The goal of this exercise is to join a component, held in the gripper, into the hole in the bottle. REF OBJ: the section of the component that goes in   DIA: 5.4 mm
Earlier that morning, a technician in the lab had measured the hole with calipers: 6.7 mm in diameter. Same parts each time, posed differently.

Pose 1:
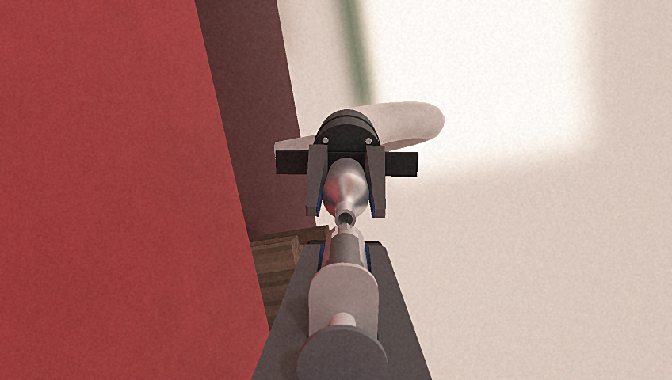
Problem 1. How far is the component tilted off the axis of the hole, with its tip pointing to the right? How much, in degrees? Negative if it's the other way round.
0.0
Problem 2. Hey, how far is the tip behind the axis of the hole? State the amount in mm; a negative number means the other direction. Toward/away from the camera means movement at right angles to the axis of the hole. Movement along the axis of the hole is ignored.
0.0
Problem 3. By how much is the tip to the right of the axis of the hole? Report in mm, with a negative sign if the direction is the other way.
0.0
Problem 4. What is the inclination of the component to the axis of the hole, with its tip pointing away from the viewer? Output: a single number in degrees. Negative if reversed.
0.0
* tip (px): (345, 227)

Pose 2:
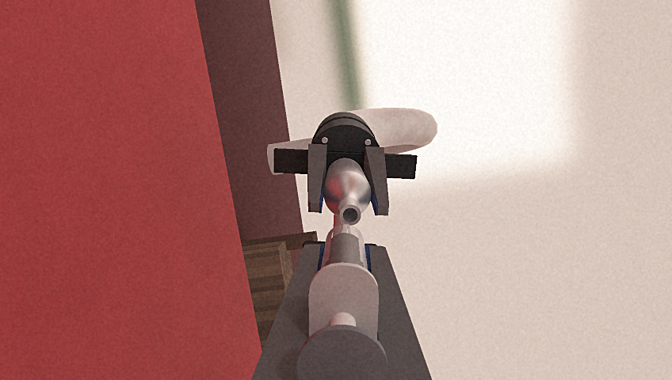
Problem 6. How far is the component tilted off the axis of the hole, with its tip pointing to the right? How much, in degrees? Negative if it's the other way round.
+1.7
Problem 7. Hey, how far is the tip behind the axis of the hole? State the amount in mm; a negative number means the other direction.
+2.3
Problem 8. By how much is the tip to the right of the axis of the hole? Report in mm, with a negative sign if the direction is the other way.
-2.8
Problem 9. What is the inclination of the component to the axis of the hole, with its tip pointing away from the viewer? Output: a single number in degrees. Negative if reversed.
-1.0
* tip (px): (345, 227)

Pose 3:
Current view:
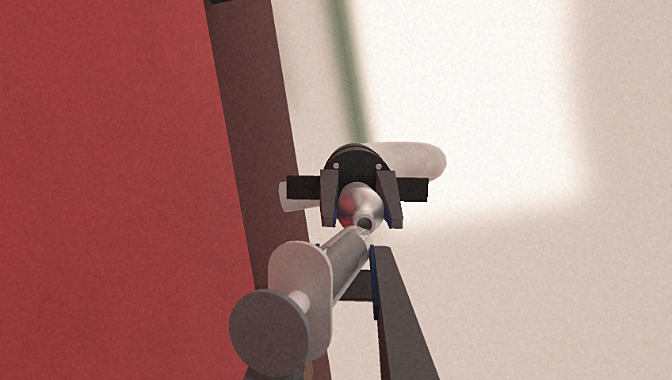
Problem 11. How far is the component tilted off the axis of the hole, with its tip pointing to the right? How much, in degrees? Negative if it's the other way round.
+15.9
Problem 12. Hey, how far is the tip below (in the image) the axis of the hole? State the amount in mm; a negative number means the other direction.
+2.1
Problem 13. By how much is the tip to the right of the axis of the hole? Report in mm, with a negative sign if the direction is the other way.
-0.3
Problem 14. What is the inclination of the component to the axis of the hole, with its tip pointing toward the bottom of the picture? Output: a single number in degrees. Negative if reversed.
-2.7
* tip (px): (365, 233)

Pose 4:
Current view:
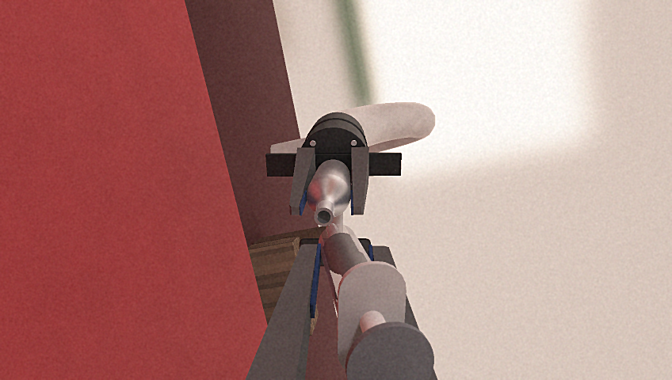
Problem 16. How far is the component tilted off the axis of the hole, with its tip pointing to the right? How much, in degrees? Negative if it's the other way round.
-10.1
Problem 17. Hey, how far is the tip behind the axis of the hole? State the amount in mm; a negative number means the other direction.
-3.9
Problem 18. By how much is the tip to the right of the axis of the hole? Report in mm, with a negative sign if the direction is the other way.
+4.2
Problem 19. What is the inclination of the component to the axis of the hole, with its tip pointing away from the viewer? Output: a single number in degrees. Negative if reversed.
+2.0
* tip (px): (331, 227)

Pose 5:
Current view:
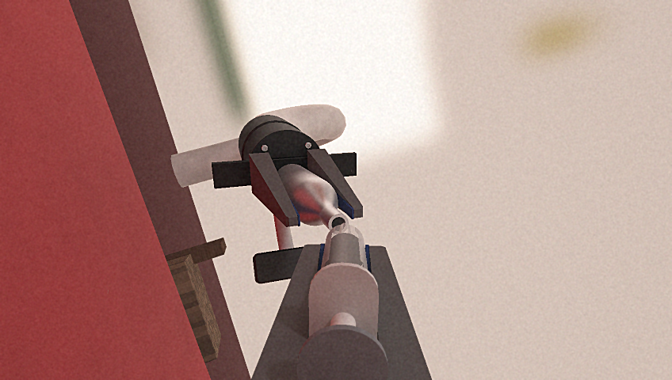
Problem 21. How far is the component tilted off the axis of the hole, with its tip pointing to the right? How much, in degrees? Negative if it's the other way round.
+19.3
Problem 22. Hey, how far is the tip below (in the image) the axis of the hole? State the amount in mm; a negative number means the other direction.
-1.9
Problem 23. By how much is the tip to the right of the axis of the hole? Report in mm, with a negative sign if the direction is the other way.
-0.9
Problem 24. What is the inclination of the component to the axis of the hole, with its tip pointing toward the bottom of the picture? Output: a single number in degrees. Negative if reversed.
-0.9
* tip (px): (345, 227)

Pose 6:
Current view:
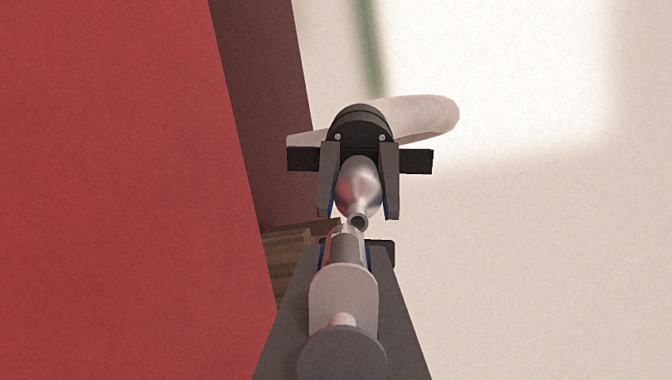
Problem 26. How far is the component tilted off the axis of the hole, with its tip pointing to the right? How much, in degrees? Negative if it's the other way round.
-1.9
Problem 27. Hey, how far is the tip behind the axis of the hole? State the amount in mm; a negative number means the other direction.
+0.3
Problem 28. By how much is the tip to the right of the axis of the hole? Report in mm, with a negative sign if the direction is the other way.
-5.2
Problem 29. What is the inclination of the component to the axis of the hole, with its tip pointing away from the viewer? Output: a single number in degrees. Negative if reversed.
+1.5
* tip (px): (345, 227)
